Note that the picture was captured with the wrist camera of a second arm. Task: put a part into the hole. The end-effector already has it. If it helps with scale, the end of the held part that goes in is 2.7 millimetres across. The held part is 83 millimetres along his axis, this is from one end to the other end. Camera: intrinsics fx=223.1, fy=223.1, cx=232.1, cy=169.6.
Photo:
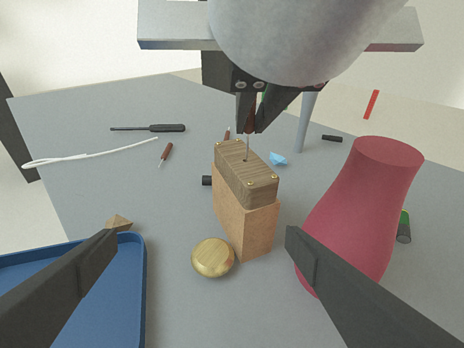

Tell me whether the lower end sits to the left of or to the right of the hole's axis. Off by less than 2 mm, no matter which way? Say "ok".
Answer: ok
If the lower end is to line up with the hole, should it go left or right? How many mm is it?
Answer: Left, 1.1 mm
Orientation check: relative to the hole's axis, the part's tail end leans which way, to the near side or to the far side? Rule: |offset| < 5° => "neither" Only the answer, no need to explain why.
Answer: neither
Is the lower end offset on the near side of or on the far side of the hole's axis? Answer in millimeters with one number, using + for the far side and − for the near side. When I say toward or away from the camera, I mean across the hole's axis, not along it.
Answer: 0.2
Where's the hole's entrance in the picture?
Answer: [245, 160]
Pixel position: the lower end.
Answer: [246, 159]
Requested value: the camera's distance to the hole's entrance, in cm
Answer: 21.8 cm
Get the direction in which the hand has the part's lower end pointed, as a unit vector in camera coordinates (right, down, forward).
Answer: [-0.02, 0.82, 0.58]
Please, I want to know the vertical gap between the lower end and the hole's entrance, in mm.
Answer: 0.5 mm
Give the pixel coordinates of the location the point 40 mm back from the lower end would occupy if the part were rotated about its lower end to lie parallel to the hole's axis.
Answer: [249, 121]
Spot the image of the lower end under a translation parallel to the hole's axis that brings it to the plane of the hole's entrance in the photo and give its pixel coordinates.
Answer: [246, 160]
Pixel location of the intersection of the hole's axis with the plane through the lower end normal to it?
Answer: [245, 160]
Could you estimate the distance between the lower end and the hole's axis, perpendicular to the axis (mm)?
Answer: 1.1 mm
